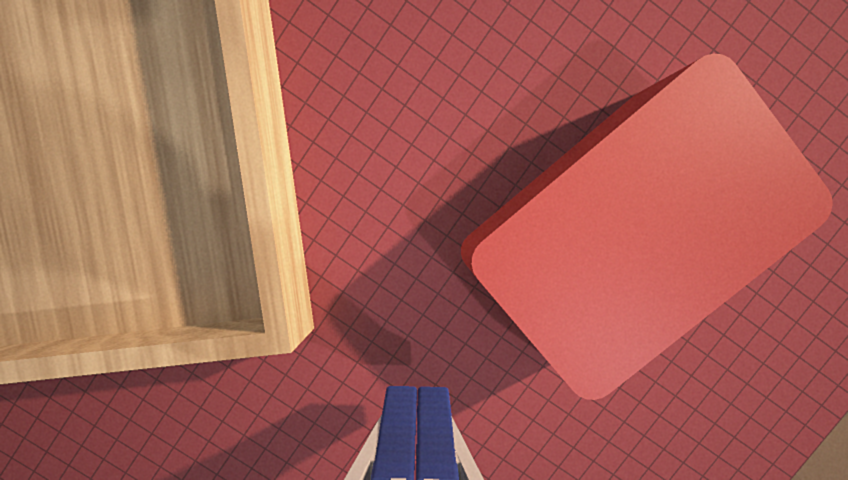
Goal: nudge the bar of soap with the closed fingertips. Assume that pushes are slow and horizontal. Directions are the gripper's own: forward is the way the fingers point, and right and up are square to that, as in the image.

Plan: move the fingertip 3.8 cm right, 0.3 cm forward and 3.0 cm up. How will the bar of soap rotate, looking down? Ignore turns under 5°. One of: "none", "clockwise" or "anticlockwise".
none

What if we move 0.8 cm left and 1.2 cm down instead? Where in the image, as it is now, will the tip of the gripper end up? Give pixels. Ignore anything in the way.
(392, 430)

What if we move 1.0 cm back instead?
(416, 421)

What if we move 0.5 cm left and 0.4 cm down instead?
(400, 410)

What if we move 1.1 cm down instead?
(416, 428)

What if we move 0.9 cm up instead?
(417, 370)
